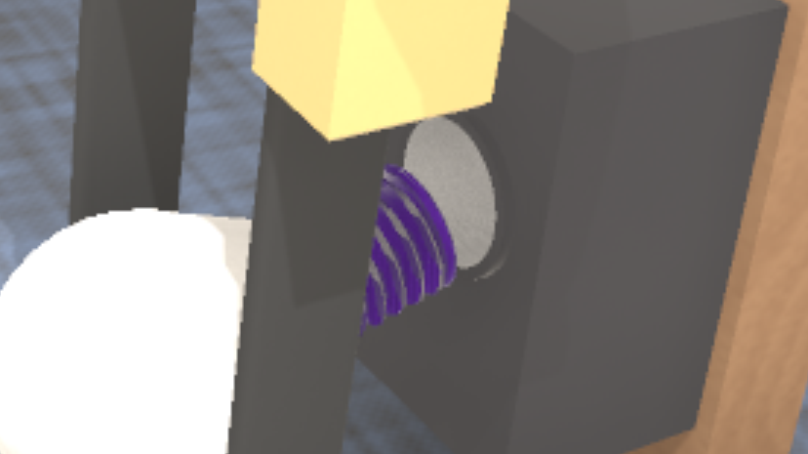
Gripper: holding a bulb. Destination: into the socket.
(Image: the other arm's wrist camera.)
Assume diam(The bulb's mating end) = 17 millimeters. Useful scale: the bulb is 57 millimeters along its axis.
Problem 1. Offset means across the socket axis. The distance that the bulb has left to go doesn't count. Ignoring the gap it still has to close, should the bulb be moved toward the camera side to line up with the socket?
Yes
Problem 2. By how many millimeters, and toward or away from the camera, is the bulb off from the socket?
2.3 mm away from the camera.
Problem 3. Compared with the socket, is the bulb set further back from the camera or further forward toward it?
Further back
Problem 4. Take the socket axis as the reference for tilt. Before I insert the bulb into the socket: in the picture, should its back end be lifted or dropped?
Lifted
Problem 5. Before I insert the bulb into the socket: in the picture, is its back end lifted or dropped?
Dropped
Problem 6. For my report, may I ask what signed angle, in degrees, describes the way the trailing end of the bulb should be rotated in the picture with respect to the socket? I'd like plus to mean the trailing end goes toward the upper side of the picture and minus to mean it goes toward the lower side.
+12°
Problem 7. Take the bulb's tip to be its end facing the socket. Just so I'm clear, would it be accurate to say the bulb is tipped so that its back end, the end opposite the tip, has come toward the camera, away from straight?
No
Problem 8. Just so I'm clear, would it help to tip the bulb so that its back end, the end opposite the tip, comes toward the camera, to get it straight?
Yes
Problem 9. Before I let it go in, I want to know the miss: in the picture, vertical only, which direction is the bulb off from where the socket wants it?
Down
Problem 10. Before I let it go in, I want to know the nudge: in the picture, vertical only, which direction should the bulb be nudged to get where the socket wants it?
Up
